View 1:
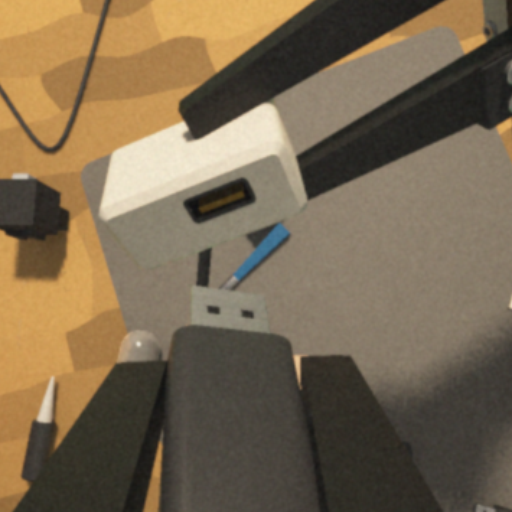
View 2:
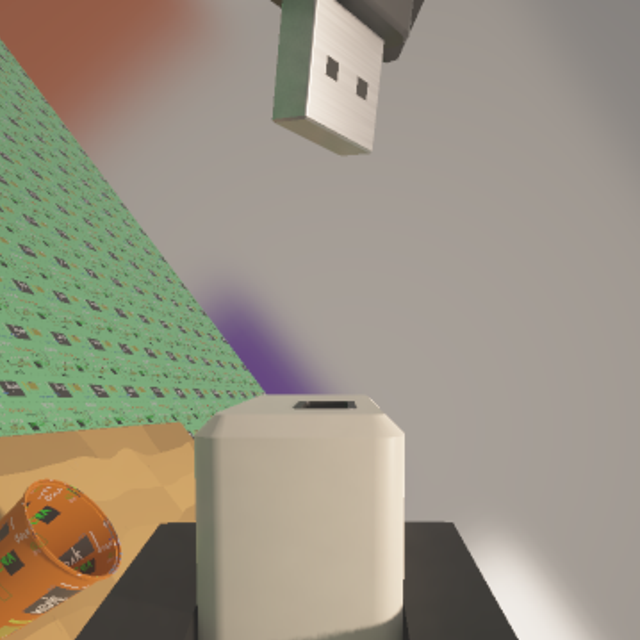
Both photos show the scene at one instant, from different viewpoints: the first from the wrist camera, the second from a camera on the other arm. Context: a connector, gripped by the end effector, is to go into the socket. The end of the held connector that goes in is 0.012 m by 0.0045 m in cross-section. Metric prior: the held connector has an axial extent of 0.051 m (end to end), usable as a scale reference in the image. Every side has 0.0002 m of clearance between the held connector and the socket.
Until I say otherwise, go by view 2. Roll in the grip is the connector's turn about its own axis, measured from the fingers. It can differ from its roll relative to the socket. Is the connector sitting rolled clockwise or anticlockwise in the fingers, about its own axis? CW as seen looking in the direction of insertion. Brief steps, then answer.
Across its tip, its midline runs from (307, 140) to (341, 137)
Square in the fingers, that would run from (305, 139) to (344, 139)
So it's rolled about 15° clockwise
So: Clockwise
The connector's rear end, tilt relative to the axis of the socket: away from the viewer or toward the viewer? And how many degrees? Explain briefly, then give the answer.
If it were straight, the connector would be seen about 108° from end-on
It's seen about 105° from end-on
Its rear end leans 108 - 105 = 3° toward the viewer, so its tip points away from the viewer
So: Toward, 3 deg
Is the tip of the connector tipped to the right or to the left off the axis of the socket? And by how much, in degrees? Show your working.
Tip at (324, 139)
10 mm back along its center line: (334, 37)
If it were straight, that would be at (324, 39)
The difference has a component of 9.9 px to the right
At about 9.66 px/mm, that's 9.9 / 9.66 = 1.0 mm
Its rear end leans asin(1.0 / 10) = 6° that way, so its tip points to the left
So: Left, 6 deg
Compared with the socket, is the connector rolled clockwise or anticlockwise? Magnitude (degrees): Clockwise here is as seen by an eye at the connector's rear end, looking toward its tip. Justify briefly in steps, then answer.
Across its tip, its midline runs from (307, 140) to (341, 137)
Matched to the socket, that would run from (303, 136) to (345, 141)
So it's rolled about 36° clockwise
So: Clockwise, 36 deg
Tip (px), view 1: (226, 300)
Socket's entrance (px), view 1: (219, 201)
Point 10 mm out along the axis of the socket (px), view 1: (221, 231)
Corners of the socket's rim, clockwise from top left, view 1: (186, 202), (243, 180), (252, 199), (197, 220)
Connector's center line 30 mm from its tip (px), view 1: (237, 457)
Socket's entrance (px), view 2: (325, 404)
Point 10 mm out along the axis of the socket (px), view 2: (325, 312)
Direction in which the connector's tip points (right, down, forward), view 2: [-0.11, 0.98, 0.14]
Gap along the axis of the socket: 28.0 mm
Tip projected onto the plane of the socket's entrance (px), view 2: (324, 404)
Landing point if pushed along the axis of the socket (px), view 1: (220, 201)
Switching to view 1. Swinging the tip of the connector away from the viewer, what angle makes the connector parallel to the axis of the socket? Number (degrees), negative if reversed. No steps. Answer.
-7
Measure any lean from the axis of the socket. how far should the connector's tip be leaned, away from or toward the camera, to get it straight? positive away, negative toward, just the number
-7°
